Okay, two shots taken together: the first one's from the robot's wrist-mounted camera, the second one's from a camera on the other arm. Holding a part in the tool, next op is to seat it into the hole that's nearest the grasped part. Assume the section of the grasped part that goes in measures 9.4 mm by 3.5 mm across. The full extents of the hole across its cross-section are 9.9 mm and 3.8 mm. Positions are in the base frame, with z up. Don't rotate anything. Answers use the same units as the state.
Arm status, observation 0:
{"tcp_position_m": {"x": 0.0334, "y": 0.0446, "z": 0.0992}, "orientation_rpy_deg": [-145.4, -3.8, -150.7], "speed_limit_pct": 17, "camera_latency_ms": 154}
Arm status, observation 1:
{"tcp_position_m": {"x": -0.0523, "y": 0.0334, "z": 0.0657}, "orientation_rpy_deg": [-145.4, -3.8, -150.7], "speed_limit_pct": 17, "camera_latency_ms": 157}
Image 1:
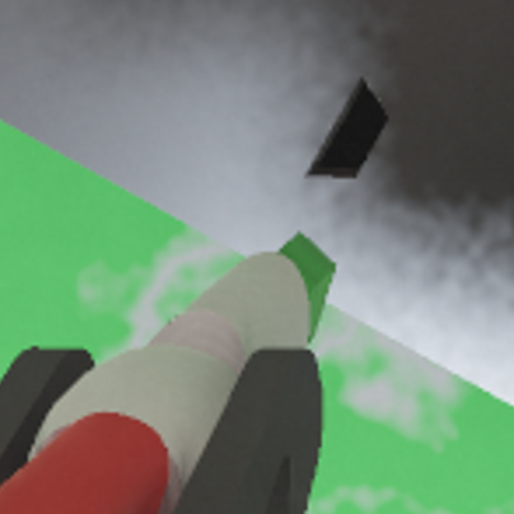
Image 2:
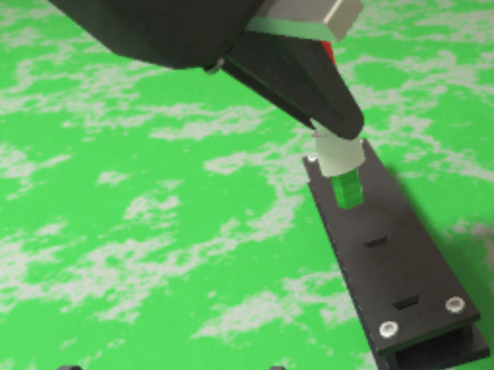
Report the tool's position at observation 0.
{"x": 0.0334, "y": 0.0446, "z": 0.0992}
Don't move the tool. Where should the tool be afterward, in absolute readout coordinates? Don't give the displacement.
{"x": -0.0523, "y": 0.0334, "z": 0.0657}
